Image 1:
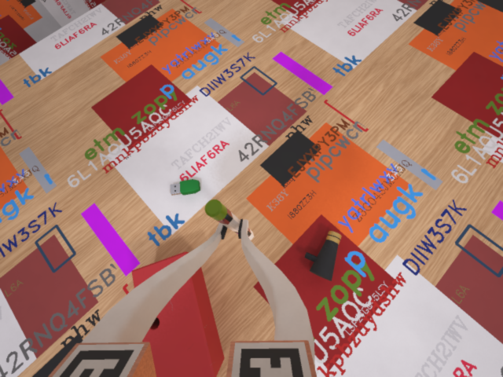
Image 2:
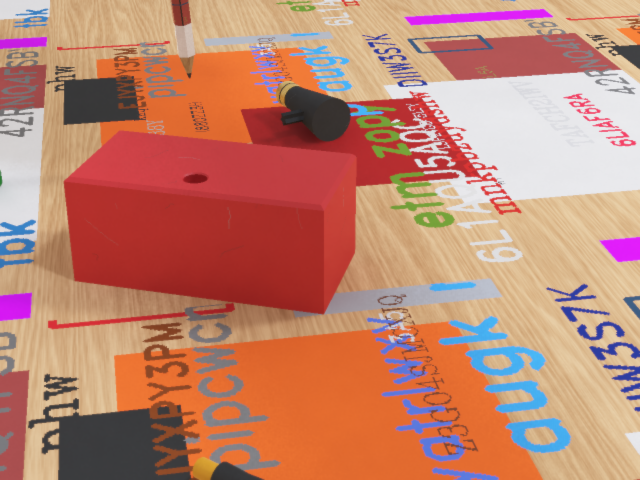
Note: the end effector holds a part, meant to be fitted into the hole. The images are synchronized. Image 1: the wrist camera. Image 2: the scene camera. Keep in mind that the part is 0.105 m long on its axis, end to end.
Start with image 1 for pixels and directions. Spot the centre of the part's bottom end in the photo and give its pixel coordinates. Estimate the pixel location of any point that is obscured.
(251, 237)
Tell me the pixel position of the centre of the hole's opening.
(153, 323)
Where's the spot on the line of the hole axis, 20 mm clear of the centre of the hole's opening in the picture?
(141, 329)
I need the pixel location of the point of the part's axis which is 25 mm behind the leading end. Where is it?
(246, 233)
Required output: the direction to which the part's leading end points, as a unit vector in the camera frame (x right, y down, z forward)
[0.16, 0.32, 0.93]
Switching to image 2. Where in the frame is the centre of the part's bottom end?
(189, 78)
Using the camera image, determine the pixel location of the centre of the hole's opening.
(195, 177)
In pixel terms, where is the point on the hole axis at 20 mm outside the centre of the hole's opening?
(192, 125)
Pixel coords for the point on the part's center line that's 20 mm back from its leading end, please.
(183, 34)
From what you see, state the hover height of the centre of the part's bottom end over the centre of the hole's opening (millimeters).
1
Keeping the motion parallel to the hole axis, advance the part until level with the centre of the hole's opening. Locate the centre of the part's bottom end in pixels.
(189, 81)
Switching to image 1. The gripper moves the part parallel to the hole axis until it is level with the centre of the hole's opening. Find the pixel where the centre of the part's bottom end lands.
(251, 237)
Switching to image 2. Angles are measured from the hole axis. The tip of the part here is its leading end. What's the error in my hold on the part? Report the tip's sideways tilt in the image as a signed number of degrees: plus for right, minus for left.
4°
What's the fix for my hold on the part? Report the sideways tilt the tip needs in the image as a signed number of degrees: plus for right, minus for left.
-4°
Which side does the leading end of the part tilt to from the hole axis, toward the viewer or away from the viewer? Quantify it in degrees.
5 degrees away
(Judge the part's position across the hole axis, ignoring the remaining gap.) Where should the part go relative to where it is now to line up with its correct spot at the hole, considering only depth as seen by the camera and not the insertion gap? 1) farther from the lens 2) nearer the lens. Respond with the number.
2
